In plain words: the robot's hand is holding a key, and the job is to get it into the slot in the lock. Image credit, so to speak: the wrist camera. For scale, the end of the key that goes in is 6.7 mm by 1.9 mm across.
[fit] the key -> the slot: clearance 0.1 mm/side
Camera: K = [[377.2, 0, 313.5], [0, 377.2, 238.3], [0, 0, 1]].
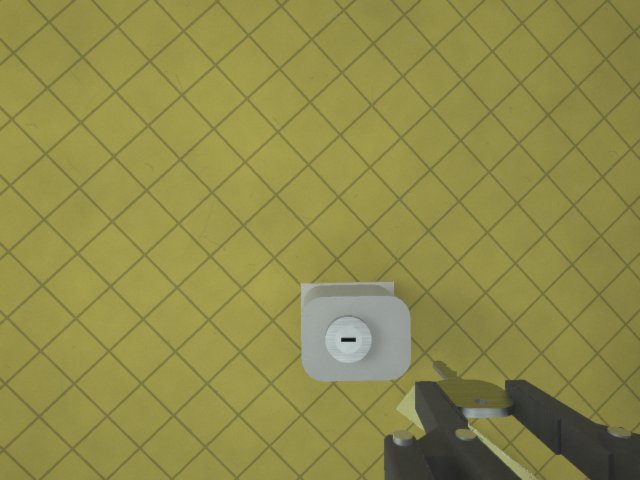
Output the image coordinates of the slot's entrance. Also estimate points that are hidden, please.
[348, 339]

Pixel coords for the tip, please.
[438, 362]

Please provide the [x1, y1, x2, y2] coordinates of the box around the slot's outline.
[341, 337, 355, 342]

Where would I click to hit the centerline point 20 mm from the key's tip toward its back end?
[455, 380]

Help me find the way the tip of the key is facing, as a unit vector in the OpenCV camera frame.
[0.00, -0.01, 1.00]

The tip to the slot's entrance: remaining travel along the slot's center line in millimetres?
10.9 mm

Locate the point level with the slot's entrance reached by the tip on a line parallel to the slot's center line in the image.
[430, 355]

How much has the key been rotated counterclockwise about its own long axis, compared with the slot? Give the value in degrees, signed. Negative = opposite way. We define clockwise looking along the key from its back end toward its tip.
0

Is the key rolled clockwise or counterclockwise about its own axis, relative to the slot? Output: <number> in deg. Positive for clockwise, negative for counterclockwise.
0

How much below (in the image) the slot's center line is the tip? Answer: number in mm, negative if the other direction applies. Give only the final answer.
7.2
